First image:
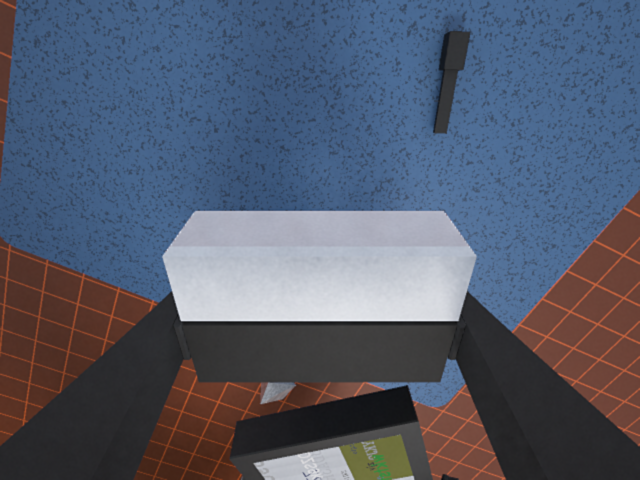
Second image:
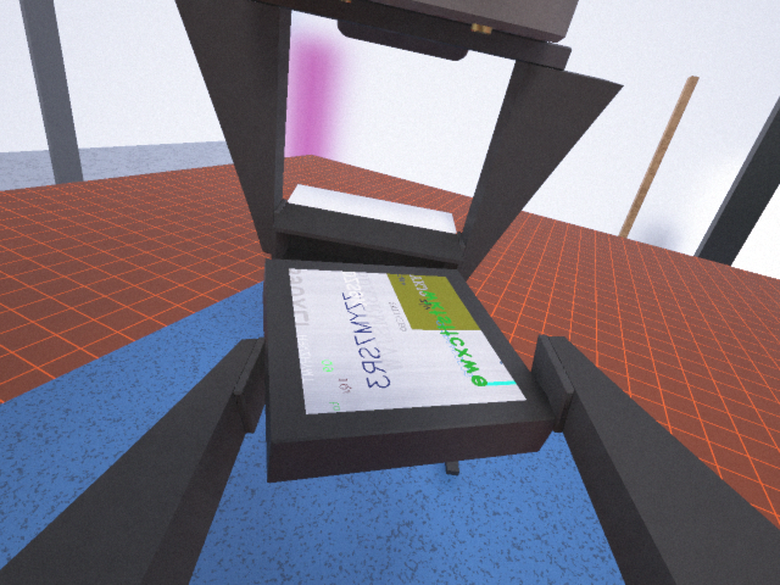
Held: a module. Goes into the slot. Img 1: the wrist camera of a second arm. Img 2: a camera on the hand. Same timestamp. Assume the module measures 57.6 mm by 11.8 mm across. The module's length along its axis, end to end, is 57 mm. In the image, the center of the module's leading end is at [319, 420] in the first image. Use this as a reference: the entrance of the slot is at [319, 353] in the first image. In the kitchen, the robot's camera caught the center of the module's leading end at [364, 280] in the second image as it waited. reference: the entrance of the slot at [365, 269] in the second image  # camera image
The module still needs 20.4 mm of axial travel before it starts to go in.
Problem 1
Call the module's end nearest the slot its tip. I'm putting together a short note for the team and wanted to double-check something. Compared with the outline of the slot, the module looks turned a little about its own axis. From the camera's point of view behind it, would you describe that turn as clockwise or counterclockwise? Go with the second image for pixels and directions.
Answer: Clockwise
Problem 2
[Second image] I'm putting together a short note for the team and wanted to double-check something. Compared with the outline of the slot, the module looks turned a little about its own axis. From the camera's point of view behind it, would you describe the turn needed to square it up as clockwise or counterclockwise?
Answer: Counterclockwise
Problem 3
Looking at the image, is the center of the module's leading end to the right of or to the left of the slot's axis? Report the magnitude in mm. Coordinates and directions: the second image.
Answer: 0 mm
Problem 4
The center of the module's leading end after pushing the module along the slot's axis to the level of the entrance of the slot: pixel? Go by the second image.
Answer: [369, 248]
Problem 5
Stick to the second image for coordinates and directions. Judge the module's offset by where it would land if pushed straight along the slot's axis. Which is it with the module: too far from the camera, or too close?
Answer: Too close to the camera, 8 mm.
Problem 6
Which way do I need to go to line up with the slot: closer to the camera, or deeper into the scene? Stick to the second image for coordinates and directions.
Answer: Deeper into the scene.
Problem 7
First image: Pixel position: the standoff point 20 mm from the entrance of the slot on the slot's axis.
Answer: [319, 394]
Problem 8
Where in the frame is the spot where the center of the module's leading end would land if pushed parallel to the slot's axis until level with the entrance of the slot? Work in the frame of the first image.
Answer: [319, 377]
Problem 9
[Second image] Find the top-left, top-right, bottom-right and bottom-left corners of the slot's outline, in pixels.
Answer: [276, 231], [458, 264], [445, 303], [274, 273]
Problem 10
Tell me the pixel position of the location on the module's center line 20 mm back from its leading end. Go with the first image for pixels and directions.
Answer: [336, 454]
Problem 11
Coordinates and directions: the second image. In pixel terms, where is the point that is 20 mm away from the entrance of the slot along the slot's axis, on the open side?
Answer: [360, 302]
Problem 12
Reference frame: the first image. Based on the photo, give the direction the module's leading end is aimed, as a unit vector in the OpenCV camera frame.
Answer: [-0.28, -0.83, -0.48]
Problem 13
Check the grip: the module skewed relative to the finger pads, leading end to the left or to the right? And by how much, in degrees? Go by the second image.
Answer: 16° left
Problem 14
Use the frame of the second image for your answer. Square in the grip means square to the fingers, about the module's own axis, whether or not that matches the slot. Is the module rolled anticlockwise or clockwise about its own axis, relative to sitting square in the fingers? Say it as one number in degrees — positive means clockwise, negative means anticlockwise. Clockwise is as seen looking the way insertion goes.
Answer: +15
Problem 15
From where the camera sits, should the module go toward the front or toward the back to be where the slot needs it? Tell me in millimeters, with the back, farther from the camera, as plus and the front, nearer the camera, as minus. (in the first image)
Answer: +8 mm
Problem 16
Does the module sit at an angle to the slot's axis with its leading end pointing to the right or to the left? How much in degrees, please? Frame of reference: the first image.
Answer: 16° left
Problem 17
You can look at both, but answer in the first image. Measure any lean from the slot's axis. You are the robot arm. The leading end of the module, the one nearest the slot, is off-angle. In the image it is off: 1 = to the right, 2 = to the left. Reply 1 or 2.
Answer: 2
